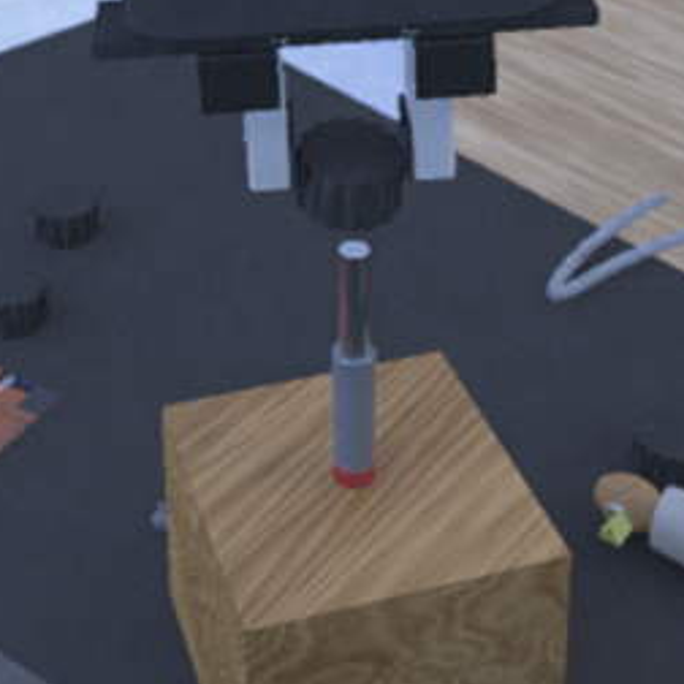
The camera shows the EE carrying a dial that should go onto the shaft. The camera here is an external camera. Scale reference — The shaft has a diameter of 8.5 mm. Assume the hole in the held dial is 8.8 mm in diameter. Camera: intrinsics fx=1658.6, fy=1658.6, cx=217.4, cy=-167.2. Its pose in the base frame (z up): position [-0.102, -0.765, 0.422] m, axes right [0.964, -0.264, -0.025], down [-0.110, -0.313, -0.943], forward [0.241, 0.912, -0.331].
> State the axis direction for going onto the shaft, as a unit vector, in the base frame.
[0.00, 0.00, -1.00]
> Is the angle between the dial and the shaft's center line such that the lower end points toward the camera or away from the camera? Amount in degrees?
Away, 8°
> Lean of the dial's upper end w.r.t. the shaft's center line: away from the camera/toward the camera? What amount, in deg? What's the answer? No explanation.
Toward, 8°
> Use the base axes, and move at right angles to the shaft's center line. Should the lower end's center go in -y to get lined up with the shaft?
Yes
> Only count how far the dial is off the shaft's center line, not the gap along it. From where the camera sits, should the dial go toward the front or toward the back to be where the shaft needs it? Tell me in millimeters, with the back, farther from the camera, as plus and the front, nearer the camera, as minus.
-3.1 mm
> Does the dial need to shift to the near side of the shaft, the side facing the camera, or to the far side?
near
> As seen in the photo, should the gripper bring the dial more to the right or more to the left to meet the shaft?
It should bring it more to the right.
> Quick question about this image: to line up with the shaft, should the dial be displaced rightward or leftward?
It should be displaced rightward.
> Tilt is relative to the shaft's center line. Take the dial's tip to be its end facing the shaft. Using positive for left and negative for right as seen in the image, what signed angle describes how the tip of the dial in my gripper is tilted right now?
4°
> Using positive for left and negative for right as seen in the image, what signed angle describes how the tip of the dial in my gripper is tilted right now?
4°
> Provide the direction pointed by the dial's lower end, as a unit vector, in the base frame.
[-0.02, 0.16, -0.99]
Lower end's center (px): (347, 196)
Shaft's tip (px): (354, 249)
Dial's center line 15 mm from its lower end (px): (351, 154)
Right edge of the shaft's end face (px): (369, 249)
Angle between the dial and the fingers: 8°
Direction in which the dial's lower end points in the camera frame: [-0.04, 0.88, 0.46]
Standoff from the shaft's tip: 15.2 mm
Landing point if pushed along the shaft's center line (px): (347, 243)
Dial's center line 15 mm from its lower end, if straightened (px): (347, 150)
